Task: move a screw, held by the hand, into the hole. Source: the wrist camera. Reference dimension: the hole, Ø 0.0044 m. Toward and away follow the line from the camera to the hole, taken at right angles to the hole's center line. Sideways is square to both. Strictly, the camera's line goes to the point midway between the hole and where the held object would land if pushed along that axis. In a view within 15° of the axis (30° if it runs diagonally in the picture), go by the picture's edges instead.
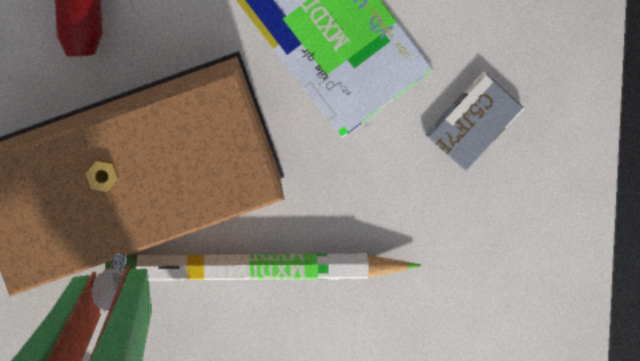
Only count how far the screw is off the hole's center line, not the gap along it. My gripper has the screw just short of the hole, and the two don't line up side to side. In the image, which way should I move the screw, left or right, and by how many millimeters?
Left, 14.1 mm

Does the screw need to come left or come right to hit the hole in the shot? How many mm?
Left, 14.1 mm

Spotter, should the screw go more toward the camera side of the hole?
No

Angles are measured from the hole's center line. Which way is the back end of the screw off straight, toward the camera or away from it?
Toward the camera, by 11°.

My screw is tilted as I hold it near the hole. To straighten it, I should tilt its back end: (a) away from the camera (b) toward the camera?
a

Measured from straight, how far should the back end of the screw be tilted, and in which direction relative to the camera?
11°, away from the camera
